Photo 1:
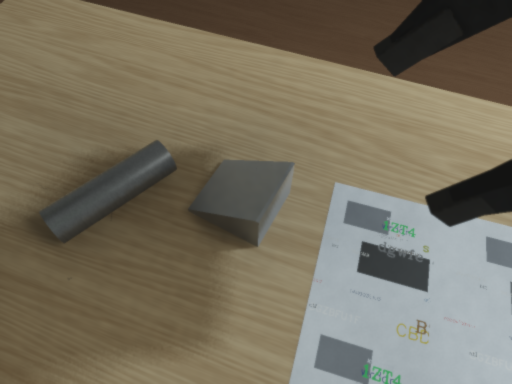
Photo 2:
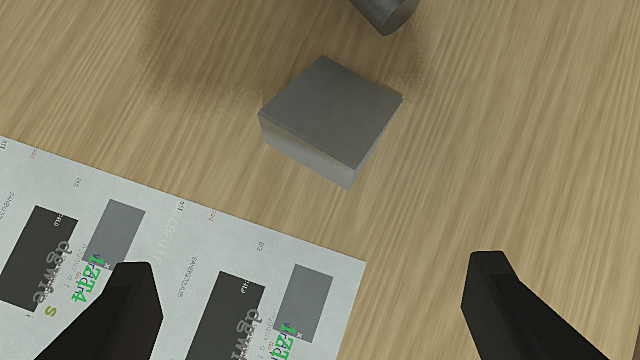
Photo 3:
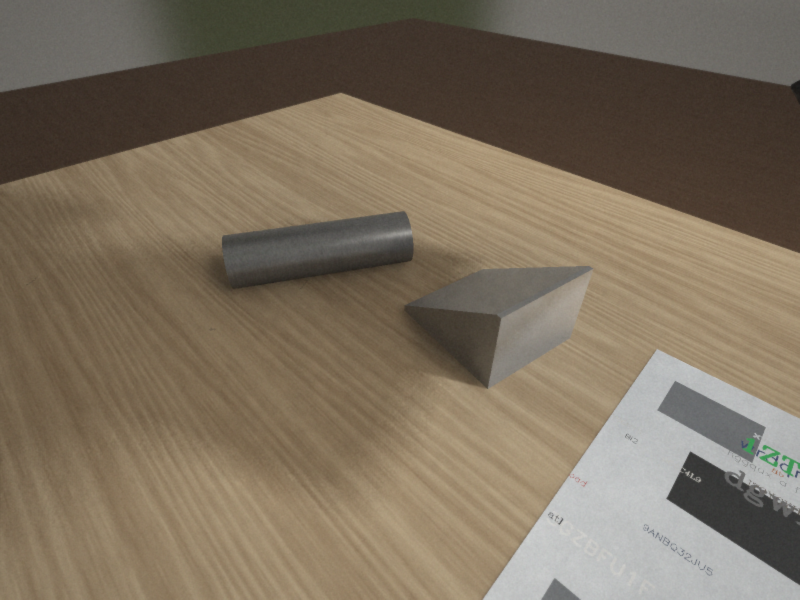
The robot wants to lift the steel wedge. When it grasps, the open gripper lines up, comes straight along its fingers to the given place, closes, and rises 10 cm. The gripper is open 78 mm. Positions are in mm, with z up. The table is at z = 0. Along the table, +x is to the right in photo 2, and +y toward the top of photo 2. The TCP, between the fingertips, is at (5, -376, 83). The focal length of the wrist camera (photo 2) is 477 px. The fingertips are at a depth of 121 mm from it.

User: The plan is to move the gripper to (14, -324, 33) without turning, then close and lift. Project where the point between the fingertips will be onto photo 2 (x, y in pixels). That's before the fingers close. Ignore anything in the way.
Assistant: (335, 153)

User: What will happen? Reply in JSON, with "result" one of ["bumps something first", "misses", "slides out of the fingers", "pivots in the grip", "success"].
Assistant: {"result": "slides out of the fingers"}

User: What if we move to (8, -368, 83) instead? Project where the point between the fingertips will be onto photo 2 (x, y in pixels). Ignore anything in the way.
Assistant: (324, 252)

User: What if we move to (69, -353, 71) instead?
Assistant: (529, 206)

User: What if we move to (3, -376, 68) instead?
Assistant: (304, 287)

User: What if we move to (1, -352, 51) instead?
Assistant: (299, 216)

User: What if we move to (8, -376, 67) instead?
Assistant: (321, 287)

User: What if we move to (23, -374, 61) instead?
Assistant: (370, 283)

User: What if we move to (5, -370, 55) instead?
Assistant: (312, 271)

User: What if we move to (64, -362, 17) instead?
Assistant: (459, 256)
